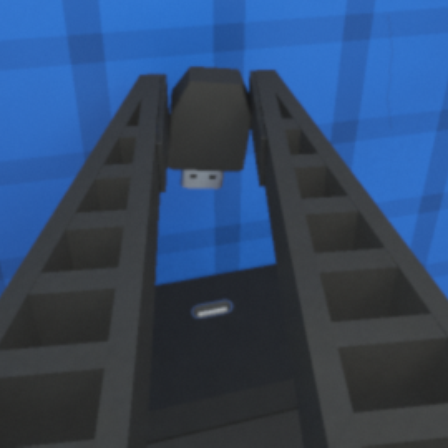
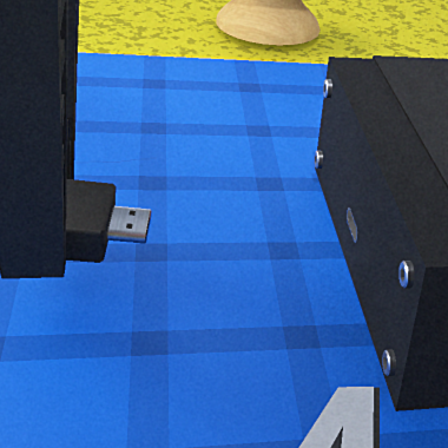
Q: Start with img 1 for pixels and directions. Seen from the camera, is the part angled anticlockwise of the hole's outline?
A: No
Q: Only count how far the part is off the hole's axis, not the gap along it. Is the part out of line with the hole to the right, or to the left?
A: left
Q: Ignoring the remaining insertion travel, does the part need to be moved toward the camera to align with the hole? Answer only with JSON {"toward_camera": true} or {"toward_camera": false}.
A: {"toward_camera": false}
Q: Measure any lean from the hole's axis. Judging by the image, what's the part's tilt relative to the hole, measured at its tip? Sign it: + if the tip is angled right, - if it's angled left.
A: -7°
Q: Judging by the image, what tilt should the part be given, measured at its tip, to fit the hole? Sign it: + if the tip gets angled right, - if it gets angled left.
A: 7°
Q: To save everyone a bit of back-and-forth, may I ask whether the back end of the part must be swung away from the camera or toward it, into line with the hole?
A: Away
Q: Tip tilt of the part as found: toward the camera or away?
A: As found, the tip is tilted 2° away from the camera.
